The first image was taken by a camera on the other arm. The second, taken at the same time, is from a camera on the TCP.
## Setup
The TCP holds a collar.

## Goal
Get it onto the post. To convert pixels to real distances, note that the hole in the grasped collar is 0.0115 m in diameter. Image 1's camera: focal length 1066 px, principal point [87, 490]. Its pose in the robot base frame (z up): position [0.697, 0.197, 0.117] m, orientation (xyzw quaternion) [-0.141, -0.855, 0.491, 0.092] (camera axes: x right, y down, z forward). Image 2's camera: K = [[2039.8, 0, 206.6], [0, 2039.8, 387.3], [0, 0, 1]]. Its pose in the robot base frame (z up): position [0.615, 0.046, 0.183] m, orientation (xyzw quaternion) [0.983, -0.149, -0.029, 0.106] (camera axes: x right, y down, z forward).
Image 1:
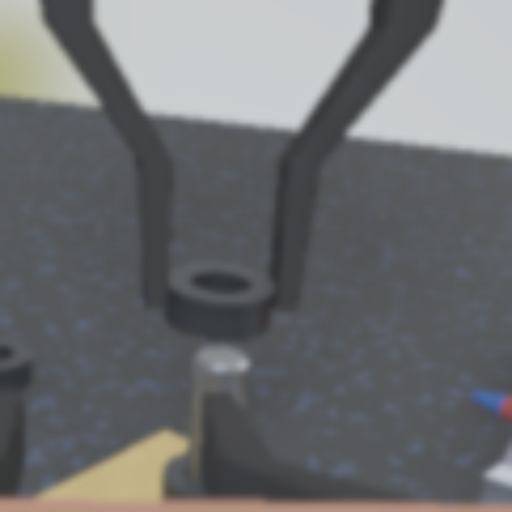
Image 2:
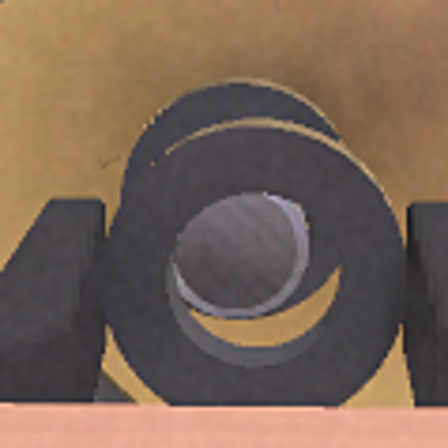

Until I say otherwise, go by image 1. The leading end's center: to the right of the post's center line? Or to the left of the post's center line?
Left
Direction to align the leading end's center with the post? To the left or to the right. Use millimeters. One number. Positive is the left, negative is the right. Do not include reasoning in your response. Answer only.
-1.6
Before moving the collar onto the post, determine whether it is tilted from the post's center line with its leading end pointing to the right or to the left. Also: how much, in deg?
Left, 1.9°
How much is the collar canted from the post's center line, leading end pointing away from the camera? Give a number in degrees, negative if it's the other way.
+1.3
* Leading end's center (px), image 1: [216, 320]
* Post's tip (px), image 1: [221, 356]
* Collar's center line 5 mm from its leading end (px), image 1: [219, 295]
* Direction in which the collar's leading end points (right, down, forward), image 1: [-0.05, 0.85, 0.52]
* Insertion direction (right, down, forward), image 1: [-0.02, 0.86, 0.50]
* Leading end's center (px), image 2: [257, 265]
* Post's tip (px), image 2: [235, 248]
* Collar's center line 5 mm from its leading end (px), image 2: [255, 275]
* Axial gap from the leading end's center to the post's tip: 7.3 mm
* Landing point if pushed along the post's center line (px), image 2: [257, 249]
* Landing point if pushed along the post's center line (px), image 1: [213, 356]
